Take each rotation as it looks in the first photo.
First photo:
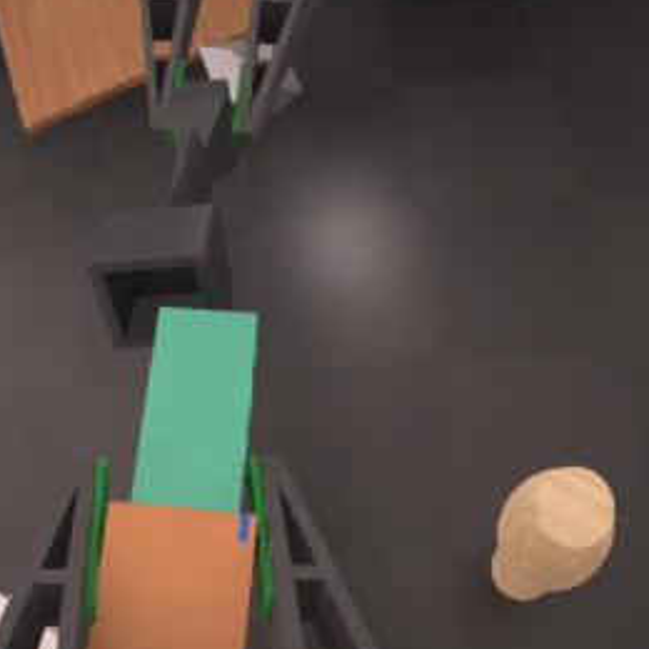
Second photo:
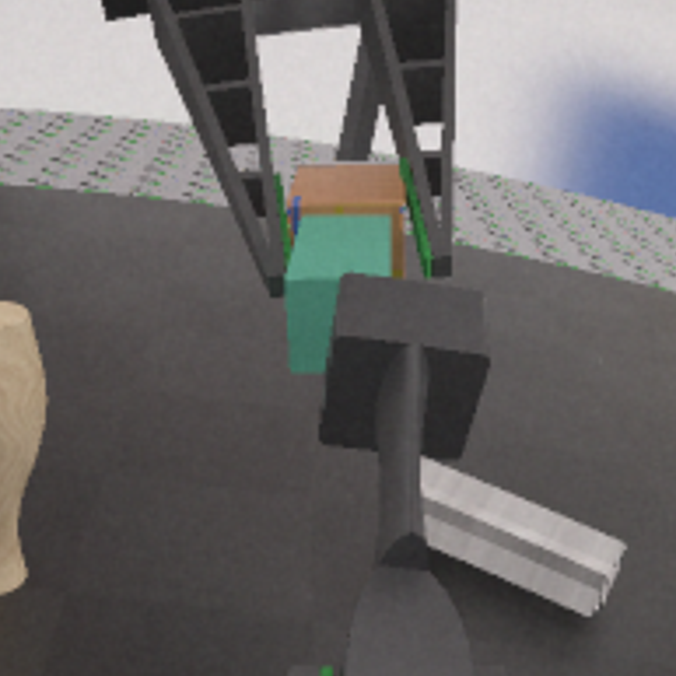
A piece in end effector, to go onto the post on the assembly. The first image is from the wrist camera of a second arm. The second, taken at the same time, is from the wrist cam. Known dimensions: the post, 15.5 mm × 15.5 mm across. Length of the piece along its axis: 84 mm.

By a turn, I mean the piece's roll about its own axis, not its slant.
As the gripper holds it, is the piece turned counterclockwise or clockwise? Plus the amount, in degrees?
counterclockwise, 10°
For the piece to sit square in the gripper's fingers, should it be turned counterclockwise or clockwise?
clockwise
